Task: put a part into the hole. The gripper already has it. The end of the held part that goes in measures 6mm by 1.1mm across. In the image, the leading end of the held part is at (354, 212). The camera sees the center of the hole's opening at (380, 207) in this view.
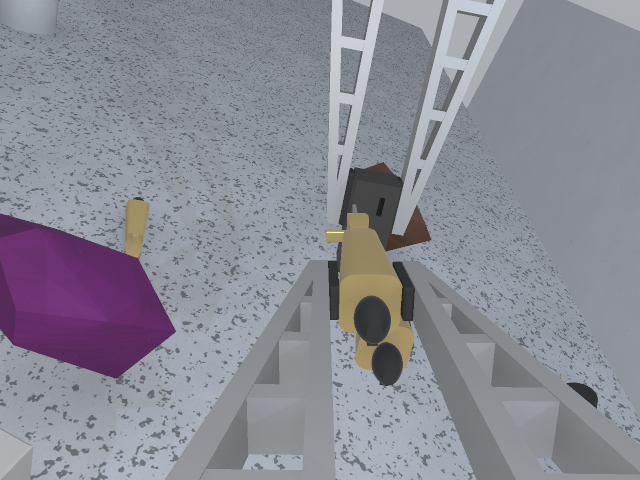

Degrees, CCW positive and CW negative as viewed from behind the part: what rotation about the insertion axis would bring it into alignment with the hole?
-10°

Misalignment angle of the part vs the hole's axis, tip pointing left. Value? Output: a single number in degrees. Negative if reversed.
1

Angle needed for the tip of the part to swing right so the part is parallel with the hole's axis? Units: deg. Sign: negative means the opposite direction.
1

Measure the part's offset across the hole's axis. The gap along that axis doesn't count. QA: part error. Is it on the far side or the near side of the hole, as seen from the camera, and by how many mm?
Near side, 2.3 mm

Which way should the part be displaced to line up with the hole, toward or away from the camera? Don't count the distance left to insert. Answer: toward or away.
away

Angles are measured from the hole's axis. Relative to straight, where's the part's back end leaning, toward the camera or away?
It's leaning toward the camera.

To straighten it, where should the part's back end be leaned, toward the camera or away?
It should be leaned away from the camera.
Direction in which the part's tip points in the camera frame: [0.01, -0.36, 0.93]
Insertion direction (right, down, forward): [0.01, -0.40, 0.92]
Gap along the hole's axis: 6.0 mm
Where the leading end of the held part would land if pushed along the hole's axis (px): (353, 206)
